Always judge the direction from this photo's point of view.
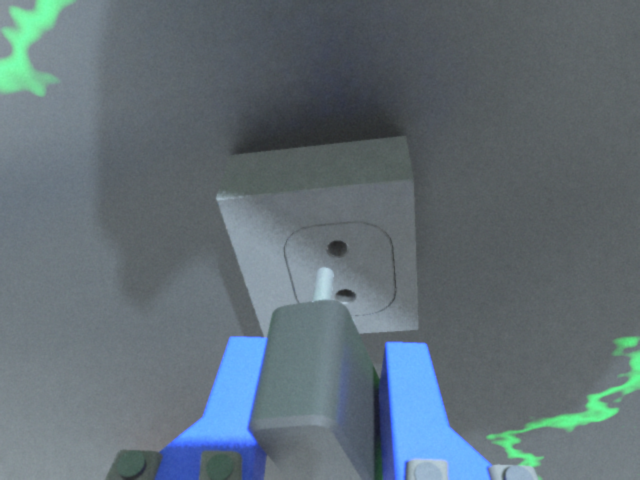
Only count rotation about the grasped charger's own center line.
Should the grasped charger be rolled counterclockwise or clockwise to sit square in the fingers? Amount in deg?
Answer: Clockwise, 20 deg
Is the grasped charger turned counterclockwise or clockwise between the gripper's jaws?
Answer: Counterclockwise
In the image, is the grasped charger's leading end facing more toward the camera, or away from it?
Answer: Away
